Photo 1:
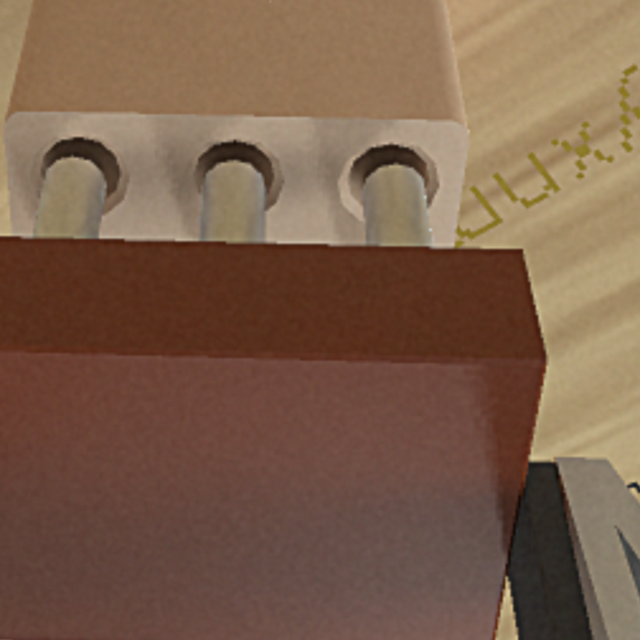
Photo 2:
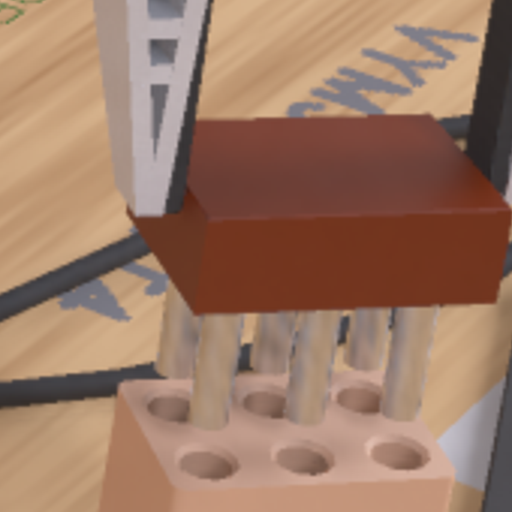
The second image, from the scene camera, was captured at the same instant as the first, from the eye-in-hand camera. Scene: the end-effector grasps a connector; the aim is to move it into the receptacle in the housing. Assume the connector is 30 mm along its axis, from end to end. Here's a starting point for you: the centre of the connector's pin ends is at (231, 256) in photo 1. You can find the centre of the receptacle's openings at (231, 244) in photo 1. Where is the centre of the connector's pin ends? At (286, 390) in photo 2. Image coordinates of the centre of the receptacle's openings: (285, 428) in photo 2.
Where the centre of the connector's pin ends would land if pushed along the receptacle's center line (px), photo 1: (232, 226)
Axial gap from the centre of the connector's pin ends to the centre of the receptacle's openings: 4.2 mm
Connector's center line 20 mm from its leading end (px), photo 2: (310, 242)
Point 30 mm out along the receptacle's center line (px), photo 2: (327, 211)
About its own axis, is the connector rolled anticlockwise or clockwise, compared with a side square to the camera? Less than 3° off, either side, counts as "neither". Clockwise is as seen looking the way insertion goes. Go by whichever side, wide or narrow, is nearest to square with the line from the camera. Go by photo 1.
neither
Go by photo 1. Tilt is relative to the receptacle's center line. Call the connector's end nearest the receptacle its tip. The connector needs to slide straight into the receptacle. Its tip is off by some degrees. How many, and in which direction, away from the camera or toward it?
3 degrees, away from the camera.
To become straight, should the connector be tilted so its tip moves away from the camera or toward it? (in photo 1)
It should be tilted so its tip moves toward the camera.
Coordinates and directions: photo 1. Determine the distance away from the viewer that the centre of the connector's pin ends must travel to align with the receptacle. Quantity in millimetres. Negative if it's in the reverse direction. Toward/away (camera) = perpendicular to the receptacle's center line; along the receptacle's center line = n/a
+1.8
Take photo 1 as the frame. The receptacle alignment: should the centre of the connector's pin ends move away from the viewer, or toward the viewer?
Away
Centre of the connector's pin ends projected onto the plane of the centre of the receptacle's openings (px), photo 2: (280, 420)
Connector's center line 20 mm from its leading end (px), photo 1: (226, 414)
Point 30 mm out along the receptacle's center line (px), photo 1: (223, 503)
